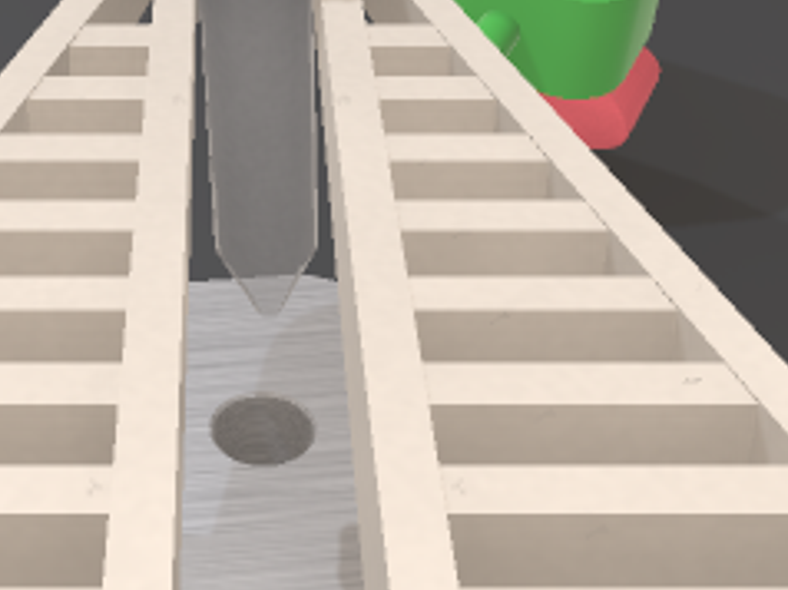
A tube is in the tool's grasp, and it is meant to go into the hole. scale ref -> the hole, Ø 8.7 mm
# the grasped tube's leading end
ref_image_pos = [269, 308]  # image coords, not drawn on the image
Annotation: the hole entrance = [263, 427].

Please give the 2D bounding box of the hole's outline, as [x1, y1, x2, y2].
[213, 393, 312, 463]
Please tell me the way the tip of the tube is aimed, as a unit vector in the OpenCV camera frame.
[0.04, 0.86, 0.51]
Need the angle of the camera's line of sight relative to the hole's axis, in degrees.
48 deg
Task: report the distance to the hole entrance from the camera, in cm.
15.9 cm
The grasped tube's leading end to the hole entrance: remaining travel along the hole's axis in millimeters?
16 mm
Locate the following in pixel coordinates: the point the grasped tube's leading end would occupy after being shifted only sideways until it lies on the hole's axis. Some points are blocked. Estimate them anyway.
[264, 274]
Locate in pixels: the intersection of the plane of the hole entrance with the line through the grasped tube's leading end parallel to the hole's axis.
[267, 463]
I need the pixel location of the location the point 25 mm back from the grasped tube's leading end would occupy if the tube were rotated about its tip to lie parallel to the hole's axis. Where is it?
[272, 38]
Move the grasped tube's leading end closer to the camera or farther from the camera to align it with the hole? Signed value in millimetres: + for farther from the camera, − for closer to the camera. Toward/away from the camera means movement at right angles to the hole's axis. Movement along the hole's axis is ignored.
4
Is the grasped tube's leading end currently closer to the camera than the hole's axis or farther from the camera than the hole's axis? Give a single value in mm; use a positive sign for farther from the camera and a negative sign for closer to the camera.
-4
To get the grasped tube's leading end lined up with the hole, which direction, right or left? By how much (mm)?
0 mm
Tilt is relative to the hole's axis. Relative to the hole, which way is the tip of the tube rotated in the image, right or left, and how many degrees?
Right, 2 degrees
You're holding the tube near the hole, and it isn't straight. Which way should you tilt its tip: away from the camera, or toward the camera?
toward
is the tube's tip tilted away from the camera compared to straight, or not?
yes
